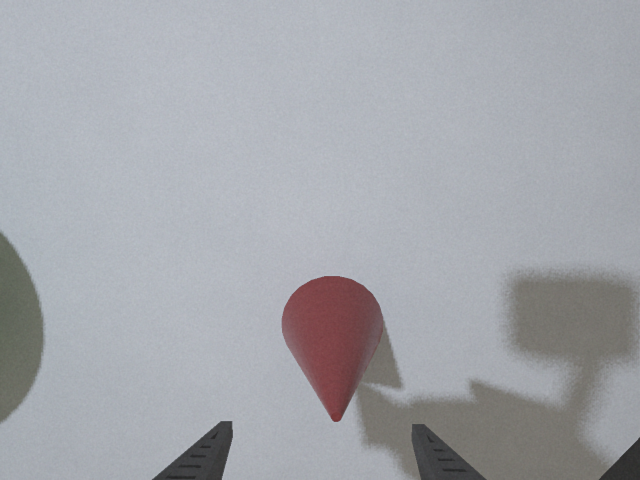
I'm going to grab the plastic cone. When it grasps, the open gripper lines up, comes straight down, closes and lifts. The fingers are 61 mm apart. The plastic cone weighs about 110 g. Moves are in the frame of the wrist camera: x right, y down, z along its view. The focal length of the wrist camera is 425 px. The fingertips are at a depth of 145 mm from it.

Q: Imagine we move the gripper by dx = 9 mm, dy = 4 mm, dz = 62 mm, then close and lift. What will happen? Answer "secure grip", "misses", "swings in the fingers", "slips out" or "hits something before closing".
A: secure grip

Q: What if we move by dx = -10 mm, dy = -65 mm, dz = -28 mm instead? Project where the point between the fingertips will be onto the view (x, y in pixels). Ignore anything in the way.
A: (286, 240)

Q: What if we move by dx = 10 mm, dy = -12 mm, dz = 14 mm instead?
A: (348, 381)
